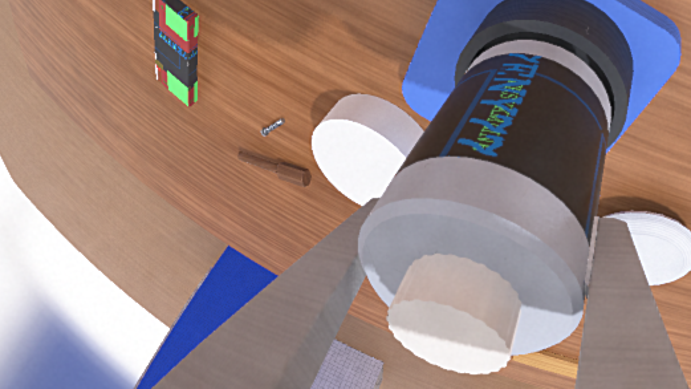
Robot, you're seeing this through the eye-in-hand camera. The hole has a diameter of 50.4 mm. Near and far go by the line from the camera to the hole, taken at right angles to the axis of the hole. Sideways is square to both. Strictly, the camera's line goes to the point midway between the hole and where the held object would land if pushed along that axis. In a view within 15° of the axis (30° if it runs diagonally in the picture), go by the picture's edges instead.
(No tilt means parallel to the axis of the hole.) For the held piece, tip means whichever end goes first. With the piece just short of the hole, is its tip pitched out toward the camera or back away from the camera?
Back away from the camera

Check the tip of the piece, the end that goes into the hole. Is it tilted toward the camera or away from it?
Away from it
